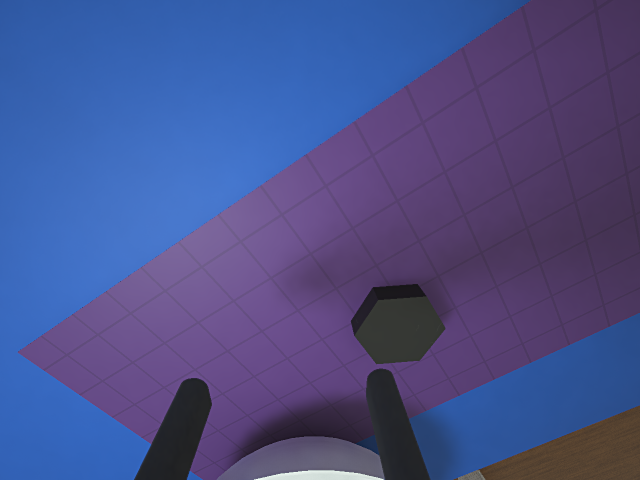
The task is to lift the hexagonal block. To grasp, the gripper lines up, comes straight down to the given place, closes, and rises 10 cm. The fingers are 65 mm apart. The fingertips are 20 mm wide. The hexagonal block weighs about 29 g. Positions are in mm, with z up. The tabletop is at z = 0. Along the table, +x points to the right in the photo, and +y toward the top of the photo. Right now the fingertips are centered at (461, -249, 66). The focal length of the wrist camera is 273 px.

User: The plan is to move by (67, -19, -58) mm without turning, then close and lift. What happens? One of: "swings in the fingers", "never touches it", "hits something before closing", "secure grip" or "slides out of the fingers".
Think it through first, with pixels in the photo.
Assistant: Open fingertips: (347, 330) and (445, 325)
Their height above the table: 8 mm
Way in: clear.
The fingers overlap it by 7 mm from their tips.
Width at the pads: 57 mm
Once gripped, the pads press on it head-on.
Weight: about 29 g
Center of mass: (396, 324), 2 mm horizontally from the middle of where it's gripped
The pads can hold that.
Answer: secure grip

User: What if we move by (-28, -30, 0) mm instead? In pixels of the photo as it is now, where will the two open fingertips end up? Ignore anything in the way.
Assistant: (156, 443) and (300, 434)

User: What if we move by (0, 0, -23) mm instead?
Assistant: (225, 351) and (356, 345)
